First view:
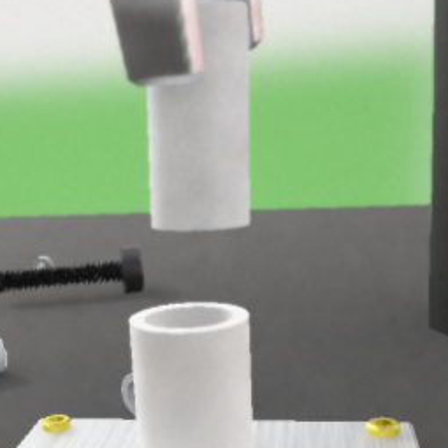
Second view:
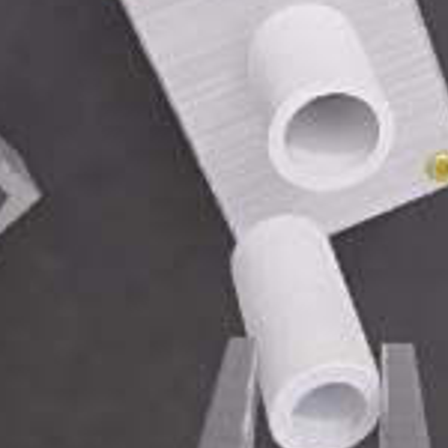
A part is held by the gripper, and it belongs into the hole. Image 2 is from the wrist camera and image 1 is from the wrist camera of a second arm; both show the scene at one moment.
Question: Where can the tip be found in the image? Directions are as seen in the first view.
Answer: [200, 225]
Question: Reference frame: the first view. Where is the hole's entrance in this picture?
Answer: [188, 316]
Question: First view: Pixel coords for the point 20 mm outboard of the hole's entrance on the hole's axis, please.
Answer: [182, 192]
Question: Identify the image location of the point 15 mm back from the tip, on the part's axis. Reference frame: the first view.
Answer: [198, 115]
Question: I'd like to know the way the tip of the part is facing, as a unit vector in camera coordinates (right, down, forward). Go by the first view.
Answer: [0.05, 0.97, 0.24]
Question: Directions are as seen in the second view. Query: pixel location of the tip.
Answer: [280, 257]
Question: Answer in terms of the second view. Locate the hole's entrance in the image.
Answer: [332, 135]
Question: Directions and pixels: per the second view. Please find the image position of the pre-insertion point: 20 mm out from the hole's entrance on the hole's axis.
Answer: [359, 214]
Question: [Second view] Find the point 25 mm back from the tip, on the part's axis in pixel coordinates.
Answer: [321, 388]
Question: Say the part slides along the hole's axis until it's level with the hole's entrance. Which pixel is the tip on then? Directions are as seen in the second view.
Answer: [264, 189]
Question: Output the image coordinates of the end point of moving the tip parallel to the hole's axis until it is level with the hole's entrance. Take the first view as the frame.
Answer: [205, 337]
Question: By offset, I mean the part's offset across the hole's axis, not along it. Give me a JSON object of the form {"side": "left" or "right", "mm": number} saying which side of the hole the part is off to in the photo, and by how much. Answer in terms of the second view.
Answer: {"side": "left", "mm": 11.8}
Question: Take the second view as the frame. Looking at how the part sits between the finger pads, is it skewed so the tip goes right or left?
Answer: Left
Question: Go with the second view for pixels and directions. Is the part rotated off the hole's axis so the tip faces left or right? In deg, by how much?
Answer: Left, 3 degrees
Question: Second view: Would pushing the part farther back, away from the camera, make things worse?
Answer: Yes
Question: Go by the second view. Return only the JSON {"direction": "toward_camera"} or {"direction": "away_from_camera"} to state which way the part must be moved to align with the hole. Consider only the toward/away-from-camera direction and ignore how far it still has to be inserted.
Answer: {"direction": "toward_camera"}
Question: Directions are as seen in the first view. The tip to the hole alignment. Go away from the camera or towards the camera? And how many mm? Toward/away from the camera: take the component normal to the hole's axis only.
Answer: Away, 12.8 mm
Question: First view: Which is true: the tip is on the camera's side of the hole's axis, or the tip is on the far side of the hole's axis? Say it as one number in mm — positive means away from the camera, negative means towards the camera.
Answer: -12.8
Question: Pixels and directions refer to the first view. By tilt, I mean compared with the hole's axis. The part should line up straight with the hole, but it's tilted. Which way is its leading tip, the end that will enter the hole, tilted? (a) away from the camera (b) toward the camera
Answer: b
